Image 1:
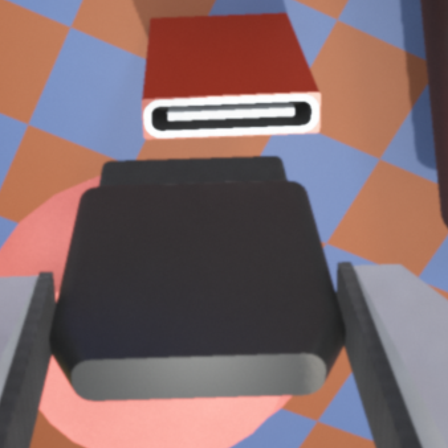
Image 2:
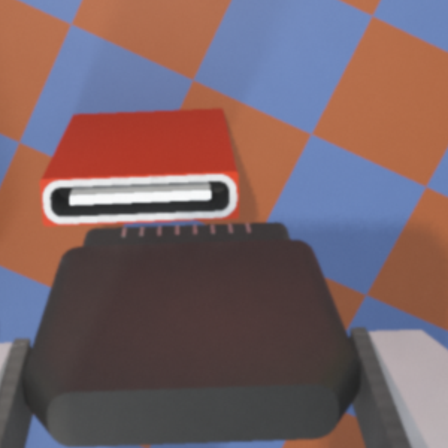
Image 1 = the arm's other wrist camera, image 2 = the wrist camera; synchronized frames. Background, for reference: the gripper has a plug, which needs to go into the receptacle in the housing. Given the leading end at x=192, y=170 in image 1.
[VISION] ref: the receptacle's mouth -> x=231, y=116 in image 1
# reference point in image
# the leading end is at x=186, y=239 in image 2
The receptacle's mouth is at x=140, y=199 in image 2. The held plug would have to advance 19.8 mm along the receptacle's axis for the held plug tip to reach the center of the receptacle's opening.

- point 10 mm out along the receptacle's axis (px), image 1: x=235, y=140
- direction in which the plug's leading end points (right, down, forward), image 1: [-0.01, -0.38, 0.92]
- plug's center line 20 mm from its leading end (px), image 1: x=194, y=240
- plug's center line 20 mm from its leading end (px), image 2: x=188, y=298
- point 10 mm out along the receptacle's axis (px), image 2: x=137, y=219

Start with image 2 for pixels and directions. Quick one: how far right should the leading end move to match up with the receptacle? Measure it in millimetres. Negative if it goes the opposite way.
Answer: -7.6

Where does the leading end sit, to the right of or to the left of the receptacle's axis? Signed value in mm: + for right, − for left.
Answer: +7.6

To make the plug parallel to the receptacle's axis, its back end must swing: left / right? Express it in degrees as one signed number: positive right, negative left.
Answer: 0
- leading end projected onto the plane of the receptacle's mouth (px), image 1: x=190, y=118

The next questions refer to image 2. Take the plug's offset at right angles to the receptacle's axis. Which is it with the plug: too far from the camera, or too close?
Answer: Too close to the camera, 0.8 mm.

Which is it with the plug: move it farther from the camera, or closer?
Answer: Move it farther from the camera, 0.8 mm.
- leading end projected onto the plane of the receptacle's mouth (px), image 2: x=185, y=196
